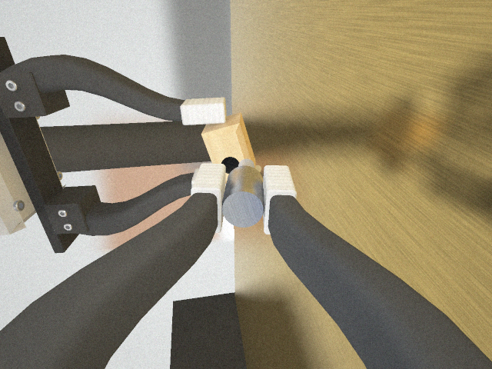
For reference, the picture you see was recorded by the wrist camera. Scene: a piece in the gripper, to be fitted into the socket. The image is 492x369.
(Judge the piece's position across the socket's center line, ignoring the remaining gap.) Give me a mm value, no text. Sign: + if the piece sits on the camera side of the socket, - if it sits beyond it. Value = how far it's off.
0.8
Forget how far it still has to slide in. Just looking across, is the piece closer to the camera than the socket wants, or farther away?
closer
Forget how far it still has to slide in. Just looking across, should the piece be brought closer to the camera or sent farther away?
farther away
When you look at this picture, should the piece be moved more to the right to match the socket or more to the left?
left
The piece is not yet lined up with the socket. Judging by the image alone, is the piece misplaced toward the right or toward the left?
Toward the right
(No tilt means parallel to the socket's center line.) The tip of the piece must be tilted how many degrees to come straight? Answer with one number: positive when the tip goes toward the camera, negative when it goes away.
+3.5°
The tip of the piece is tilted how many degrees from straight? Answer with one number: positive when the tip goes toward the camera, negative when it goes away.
-3.5°
